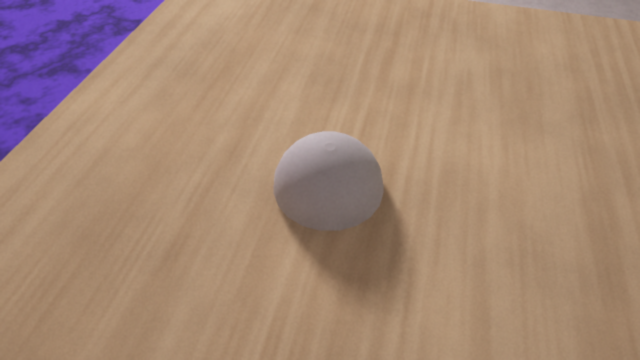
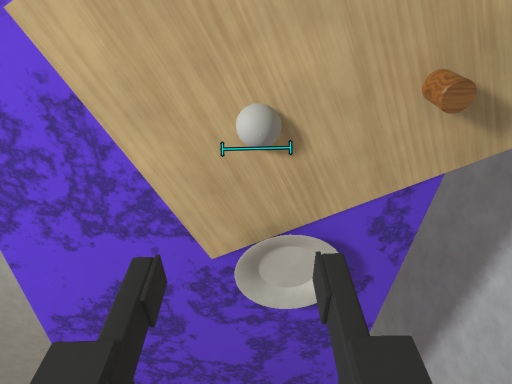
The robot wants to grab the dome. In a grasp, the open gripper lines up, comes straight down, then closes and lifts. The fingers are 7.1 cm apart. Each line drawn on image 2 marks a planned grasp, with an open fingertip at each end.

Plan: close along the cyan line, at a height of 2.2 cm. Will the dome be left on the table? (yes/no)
yes
